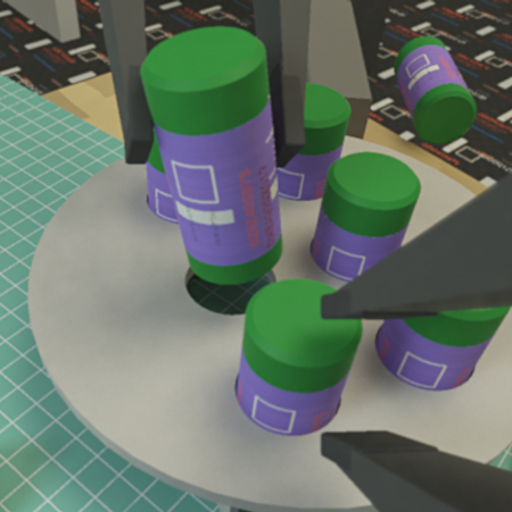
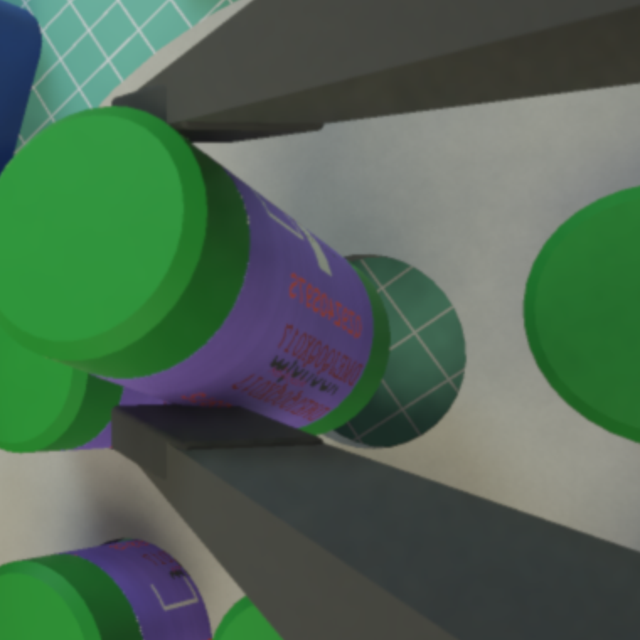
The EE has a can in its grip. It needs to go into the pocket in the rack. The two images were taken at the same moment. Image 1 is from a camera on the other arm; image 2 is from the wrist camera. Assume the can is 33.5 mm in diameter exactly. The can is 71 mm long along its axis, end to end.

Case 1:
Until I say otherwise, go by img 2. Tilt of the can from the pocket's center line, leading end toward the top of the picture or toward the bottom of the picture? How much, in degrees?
down, 10°
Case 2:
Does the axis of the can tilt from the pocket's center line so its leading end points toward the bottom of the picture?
yes
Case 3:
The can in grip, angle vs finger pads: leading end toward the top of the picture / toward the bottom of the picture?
down
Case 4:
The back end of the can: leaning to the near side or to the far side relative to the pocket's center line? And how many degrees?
near side, 3°
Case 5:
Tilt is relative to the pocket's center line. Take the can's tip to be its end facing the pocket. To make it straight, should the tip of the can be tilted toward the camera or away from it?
The tip should be tilted 3° toward the camera.
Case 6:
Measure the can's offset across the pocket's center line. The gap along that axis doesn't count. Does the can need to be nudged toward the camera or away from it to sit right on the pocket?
Toward it
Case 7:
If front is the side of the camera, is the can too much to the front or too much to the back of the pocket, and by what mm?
Too much to the back, 4.8 mm.
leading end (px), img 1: [235, 255]
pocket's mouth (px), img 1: [230, 281]
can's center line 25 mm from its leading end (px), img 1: [225, 196]
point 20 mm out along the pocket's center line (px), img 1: [233, 241]
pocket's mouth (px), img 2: [363, 350]
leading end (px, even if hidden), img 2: [293, 343]
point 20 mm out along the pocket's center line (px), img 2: [314, 347]
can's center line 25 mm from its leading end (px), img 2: [232, 310]
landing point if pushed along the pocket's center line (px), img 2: [337, 346]
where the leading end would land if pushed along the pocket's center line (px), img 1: [232, 290]
